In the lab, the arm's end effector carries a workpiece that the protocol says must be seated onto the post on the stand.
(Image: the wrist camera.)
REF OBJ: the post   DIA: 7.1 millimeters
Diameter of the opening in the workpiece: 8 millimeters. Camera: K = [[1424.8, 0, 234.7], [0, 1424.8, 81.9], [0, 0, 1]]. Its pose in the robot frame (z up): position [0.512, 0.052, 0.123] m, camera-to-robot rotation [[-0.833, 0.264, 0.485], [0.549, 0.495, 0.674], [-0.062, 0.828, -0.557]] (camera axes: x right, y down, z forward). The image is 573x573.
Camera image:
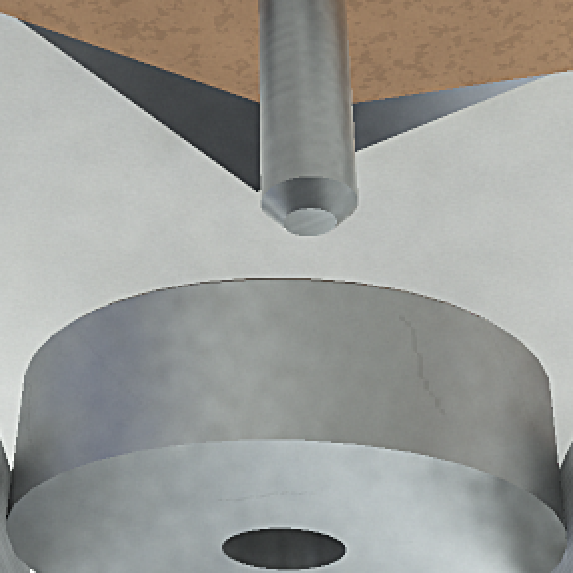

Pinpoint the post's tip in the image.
(310, 222)

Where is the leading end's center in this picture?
(285, 401)

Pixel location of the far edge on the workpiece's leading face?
(290, 496)

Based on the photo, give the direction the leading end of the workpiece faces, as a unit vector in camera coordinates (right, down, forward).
[0.03, -0.80, 0.60]

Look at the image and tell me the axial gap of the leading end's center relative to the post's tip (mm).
12.4 mm

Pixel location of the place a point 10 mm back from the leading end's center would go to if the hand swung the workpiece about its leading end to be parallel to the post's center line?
(288, 547)

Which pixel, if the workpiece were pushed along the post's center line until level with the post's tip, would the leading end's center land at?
(282, 244)

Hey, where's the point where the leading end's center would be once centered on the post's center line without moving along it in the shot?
(315, 382)

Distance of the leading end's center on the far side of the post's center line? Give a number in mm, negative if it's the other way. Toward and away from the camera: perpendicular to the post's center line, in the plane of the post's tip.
+3.0

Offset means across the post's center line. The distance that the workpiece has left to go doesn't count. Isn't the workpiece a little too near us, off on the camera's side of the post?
No

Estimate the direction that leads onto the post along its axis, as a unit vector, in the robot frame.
[0.08, 0.00, -1.00]

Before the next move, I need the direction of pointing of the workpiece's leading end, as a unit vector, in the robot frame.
[0.05, 0.02, -1.00]

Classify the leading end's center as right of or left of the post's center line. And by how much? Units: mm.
left, 2.1 mm

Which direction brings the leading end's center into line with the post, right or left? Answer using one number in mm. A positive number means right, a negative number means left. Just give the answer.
+2.1

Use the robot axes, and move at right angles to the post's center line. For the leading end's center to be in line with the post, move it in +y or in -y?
-y

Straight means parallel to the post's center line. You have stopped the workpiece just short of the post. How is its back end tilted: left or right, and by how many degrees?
Left, 1.8°

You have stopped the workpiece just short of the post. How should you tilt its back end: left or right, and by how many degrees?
Right, 1.8°

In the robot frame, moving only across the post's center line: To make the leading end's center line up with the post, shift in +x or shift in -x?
-x
